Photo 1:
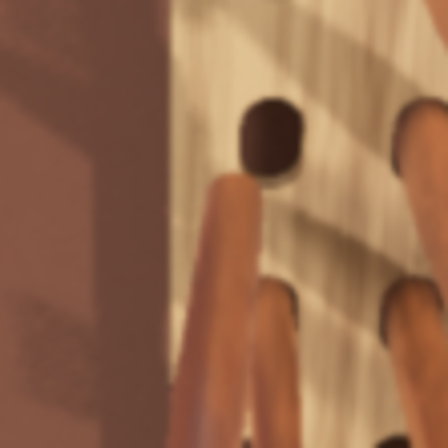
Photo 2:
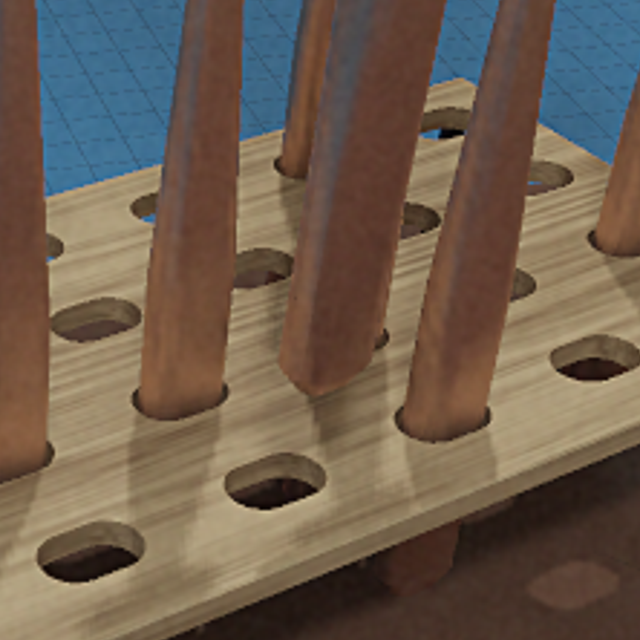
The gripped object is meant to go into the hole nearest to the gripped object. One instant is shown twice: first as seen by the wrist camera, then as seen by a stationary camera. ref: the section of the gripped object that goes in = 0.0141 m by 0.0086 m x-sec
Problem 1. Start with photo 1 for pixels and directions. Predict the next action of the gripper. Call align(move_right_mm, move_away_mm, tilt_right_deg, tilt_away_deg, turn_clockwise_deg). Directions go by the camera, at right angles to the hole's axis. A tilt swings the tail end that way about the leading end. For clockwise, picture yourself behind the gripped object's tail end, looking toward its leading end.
align(6.5, 0.4, 4, 3, 0)
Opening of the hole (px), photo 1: (272, 143)
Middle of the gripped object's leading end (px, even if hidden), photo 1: (235, 205)
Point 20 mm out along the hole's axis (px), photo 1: (278, 197)
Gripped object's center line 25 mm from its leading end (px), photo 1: (226, 279)
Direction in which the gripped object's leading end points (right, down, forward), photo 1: [0.08, -0.47, 0.88]
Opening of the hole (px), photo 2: (275, 480)
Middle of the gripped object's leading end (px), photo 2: (321, 379)
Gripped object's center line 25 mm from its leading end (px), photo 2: (348, 232)
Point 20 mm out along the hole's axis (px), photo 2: (289, 370)
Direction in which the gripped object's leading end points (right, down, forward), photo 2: [-0.02, 0.71, 0.71]
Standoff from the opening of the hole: 22 mm
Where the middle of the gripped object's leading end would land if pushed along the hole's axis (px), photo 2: (303, 504)
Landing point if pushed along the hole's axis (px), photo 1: (232, 145)
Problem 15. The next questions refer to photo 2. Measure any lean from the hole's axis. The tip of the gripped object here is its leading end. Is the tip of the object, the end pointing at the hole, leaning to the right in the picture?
No
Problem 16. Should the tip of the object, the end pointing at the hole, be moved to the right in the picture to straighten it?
Yes
